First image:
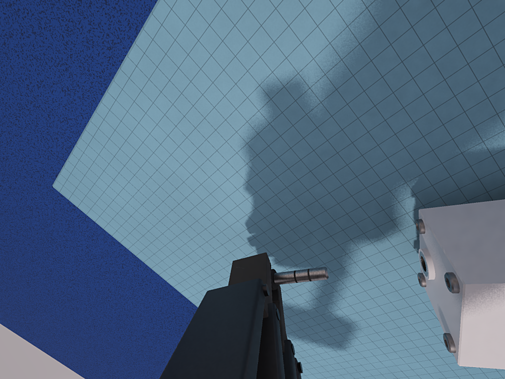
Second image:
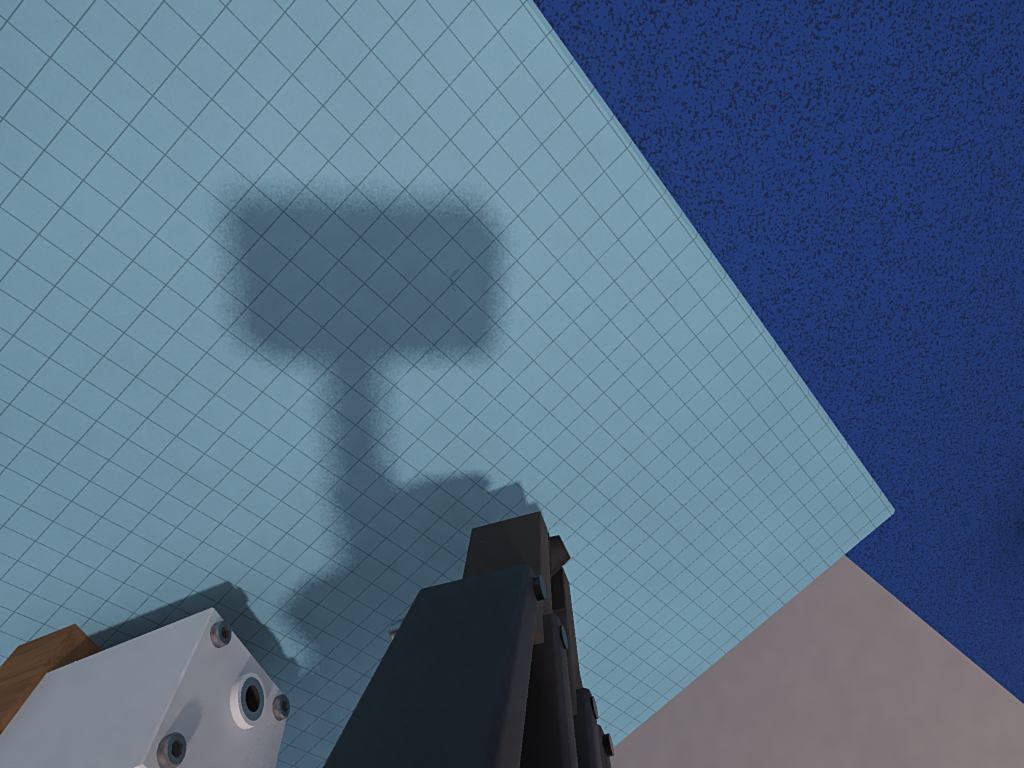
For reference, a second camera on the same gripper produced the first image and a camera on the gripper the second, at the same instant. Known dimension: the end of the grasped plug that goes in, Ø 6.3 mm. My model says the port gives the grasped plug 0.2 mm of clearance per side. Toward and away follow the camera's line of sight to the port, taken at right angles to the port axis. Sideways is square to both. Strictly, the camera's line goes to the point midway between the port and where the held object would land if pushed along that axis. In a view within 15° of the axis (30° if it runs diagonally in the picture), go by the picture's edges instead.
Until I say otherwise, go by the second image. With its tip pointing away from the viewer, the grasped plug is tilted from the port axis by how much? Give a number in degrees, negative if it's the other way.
+4
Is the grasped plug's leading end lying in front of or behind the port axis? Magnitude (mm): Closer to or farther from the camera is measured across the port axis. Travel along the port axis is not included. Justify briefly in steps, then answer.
The second image: tip at [392, 636], port at [252, 698]
The first image: tip at [328, 272], port at [423, 263]
Let g be the gap along the axis, d the offset away from the second image's camera, and s the offset downward in the second image
s ≈ -1.0 mm
In the second image it looks 35.2 mm out along the axis: 0.86 g + 0.5 d = 35.2
In the first image it looks 2.1 mm across the axis (down is positive): -1.0 d = 2.1
Solving: g = 42.2 mm, d = -2.1 mm
So: 2.1 mm in front
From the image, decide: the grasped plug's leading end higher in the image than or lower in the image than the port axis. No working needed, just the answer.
higher
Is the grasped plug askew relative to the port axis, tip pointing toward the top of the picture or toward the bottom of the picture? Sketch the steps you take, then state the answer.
Tip at [392, 636]
50 mm back along its center line: [550, 554]
If it were straight, that would be at [557, 568]
The difference has a component of 16.1 px toward the top of the picture
At about 3.71 px/mm, that's 16.1 / 3.71 = 4.3 mm
Its back end leans asin(4.3 / 50) = 5° that way, so its tip points toward the bottom of the picture
So: down
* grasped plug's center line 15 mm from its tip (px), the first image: [300, 276]
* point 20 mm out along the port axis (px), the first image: [374, 266]
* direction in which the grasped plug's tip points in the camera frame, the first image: [0.88, -0.25, -0.40]
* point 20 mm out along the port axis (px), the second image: [321, 670]
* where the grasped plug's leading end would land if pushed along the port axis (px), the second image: [247, 696]
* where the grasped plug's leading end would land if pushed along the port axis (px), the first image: [424, 268]
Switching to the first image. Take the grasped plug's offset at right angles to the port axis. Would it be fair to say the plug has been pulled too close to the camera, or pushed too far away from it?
pushed
